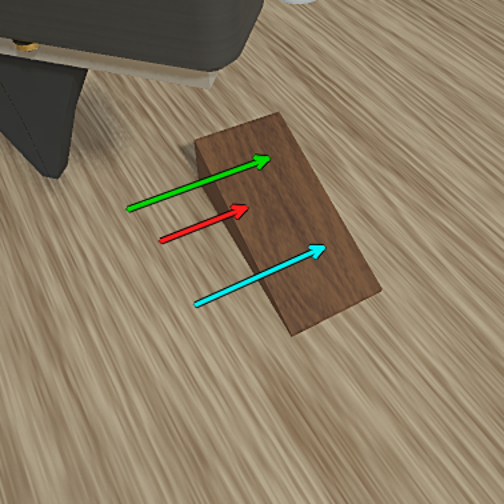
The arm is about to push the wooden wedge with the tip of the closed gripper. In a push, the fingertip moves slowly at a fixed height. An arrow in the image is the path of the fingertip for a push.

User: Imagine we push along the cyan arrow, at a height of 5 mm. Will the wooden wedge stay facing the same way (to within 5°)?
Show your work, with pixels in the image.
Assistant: The push goes from [196, 304] to [322, 247].
In the image, it goes mostly right.
The center of mass is at [269, 199]. Projected to the push's height, it's at [269, 207].
The push's line passes below the center of mass.
Pushing right, below the center of mass, turns it counterclockwise.
Answer: No
